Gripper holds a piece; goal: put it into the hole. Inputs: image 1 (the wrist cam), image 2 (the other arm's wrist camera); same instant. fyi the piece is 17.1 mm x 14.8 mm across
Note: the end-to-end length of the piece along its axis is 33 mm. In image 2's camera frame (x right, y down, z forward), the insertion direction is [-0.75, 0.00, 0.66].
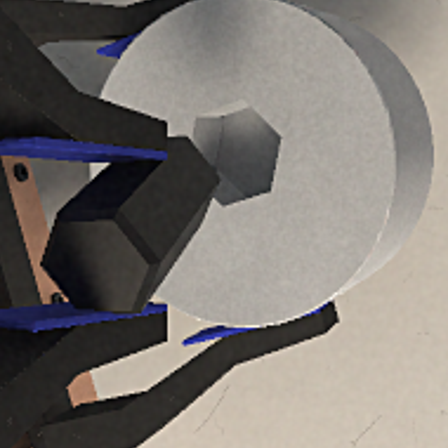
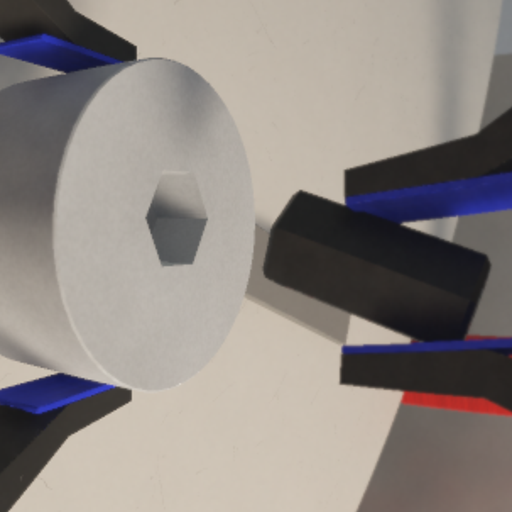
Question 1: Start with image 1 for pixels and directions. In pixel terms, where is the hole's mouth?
(232, 153)

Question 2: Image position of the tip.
(170, 179)

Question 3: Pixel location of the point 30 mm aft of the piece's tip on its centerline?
(104, 257)

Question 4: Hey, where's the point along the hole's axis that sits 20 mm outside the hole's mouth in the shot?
(182, 159)

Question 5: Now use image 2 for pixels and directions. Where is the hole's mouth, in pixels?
(178, 218)

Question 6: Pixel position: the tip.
(284, 236)

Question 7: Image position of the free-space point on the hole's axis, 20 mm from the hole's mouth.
(276, 219)

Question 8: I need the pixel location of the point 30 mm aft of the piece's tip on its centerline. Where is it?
(456, 302)

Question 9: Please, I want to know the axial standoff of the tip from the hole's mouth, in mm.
22 mm

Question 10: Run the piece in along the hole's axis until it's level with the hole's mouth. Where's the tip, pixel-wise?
(172, 233)

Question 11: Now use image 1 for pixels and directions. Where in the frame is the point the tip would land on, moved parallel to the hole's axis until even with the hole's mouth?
(228, 170)

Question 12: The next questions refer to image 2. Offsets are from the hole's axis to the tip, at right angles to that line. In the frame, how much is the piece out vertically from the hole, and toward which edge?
3 mm, toward the bottom edge

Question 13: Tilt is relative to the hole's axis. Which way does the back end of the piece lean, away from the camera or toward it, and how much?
Away from the camera, 5.4 degrees.

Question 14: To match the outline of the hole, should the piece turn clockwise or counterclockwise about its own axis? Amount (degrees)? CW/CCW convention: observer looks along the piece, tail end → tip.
Counterclockwise, 15.0 degrees

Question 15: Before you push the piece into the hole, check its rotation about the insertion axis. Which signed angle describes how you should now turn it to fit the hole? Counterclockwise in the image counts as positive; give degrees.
+15.0°

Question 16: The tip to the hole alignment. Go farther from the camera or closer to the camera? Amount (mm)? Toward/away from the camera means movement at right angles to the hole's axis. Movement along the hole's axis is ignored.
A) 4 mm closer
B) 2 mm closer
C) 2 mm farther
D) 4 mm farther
C

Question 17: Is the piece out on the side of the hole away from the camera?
No
